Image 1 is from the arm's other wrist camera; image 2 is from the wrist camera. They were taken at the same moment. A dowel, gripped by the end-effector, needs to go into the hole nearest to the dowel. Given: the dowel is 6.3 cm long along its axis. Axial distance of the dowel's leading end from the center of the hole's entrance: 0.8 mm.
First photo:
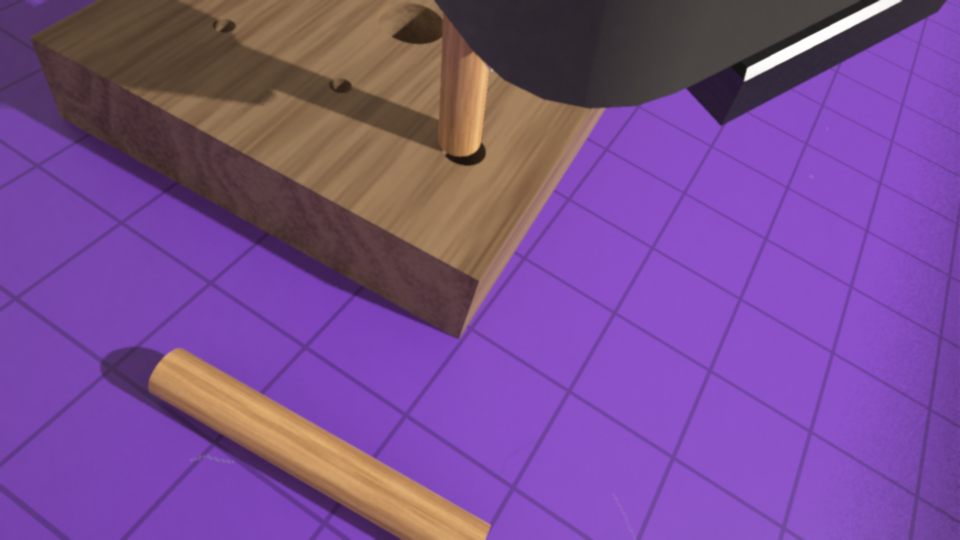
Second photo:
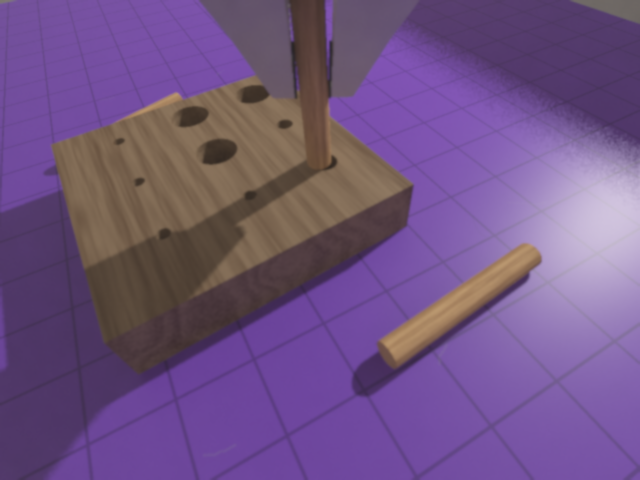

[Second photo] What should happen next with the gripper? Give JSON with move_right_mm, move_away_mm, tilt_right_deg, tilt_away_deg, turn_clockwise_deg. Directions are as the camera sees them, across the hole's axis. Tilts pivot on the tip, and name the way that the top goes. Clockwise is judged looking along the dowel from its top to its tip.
{"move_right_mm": 2.0, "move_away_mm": 0.0, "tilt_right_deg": 0, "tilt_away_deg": 8, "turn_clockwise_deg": 0}
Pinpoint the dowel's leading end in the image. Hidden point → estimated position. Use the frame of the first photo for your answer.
(459, 140)
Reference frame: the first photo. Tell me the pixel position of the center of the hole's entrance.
(463, 149)
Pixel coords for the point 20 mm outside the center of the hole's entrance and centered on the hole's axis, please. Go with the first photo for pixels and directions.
(482, 72)
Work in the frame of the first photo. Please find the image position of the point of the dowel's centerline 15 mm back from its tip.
(463, 87)
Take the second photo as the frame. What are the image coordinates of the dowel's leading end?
(318, 160)
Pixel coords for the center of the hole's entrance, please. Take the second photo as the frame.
(324, 161)
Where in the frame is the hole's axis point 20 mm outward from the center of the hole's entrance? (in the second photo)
(321, 114)
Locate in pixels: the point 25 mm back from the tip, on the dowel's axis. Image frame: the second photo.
(314, 105)
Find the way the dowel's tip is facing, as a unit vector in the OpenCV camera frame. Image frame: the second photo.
[0.05, 0.54, 0.84]
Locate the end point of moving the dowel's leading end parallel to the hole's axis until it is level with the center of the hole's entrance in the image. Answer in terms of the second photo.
(319, 162)
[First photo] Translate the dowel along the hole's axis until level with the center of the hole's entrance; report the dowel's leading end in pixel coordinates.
(458, 142)
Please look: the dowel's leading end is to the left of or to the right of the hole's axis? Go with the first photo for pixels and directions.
Left
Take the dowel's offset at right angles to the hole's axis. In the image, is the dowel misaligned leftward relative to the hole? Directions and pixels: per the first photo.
Yes
